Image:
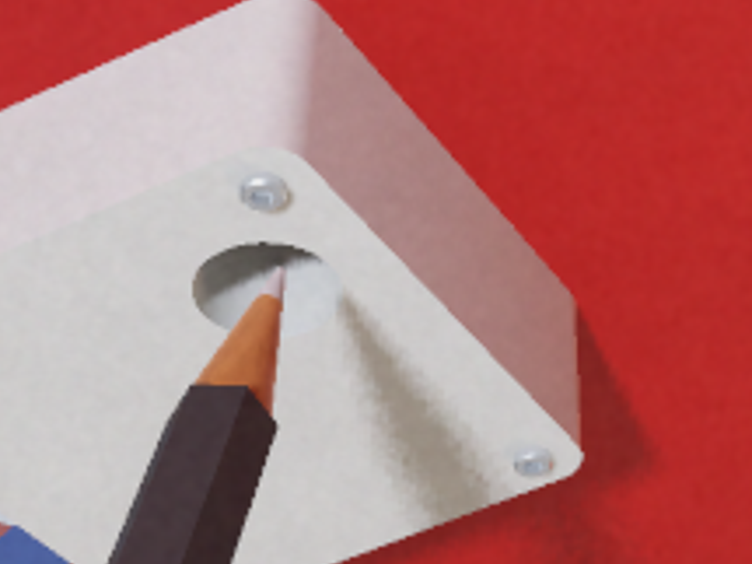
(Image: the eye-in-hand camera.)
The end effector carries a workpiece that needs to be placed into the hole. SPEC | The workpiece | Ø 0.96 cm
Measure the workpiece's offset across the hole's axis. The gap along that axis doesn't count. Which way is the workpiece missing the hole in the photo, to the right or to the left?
It's missing it to the right.
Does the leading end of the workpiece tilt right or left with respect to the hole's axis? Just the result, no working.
right
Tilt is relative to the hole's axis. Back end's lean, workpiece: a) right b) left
b
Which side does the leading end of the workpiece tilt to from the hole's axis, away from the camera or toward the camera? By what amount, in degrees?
away, 12.5°
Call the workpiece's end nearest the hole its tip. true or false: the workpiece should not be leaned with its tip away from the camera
true
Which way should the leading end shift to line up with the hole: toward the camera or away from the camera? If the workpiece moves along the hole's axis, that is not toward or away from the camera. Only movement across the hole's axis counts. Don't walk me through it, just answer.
away
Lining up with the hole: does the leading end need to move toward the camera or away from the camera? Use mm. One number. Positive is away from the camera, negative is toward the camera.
12.7
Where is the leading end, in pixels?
(280, 272)
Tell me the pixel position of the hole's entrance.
(267, 291)
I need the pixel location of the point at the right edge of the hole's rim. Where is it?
(342, 296)
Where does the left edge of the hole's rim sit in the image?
(191, 286)
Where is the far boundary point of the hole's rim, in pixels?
(263, 338)
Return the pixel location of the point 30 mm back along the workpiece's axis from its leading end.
(199, 485)
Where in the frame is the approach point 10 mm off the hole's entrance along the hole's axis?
(259, 369)
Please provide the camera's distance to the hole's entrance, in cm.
20.6 cm
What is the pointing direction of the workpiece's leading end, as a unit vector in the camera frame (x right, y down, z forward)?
[0.00, -0.46, 0.89]
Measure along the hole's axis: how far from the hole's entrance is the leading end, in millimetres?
8.1 mm
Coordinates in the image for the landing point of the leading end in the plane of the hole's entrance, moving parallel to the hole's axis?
(287, 209)
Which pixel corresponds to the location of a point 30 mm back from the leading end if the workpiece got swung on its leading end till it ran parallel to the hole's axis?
(252, 543)
